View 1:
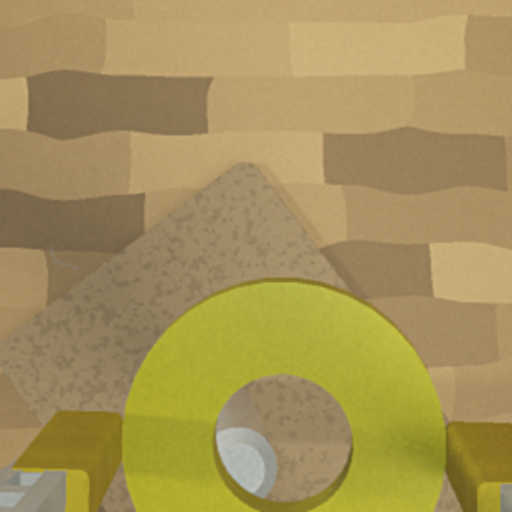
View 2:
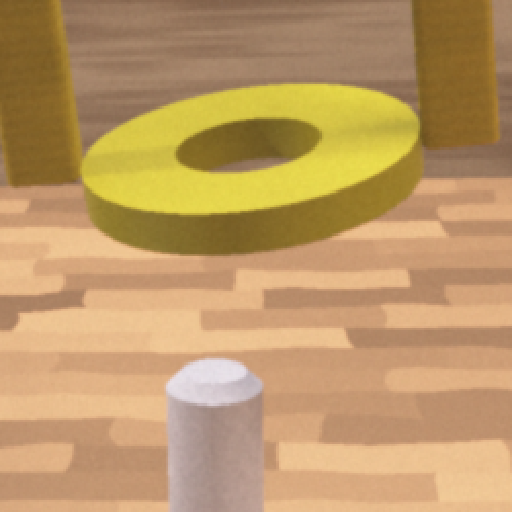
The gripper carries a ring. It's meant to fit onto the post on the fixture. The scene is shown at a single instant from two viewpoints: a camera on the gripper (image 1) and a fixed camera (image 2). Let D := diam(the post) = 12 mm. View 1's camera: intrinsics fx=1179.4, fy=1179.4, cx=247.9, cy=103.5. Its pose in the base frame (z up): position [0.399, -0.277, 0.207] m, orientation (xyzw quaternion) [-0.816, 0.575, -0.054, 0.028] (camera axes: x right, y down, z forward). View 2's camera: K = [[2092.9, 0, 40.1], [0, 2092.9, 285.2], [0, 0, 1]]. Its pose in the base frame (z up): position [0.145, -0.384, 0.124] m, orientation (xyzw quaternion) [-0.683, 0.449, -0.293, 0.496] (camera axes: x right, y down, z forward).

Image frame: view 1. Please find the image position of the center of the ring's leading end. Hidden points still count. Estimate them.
[283, 433]
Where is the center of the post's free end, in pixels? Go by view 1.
[238, 470]
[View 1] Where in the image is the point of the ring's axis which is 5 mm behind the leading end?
[282, 443]
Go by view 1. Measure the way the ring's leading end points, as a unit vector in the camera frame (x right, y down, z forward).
[0.06, 0.02, 1.00]
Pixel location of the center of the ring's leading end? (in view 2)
[253, 185]
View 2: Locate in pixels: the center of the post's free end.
[214, 371]
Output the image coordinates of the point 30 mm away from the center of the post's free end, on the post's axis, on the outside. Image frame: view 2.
[210, 136]
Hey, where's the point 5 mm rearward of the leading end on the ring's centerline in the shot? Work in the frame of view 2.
[248, 148]
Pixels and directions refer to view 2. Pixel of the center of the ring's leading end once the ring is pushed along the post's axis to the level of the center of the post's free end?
[255, 344]
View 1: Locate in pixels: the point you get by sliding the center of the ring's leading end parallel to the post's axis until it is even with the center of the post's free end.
[271, 409]
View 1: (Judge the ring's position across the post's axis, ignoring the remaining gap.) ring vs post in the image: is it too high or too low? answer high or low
high
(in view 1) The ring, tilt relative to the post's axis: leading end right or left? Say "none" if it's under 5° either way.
Right
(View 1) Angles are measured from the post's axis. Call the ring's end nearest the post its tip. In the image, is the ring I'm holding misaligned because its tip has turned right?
Yes
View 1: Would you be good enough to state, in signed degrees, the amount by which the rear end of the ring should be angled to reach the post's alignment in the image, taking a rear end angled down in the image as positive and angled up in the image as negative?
-5°
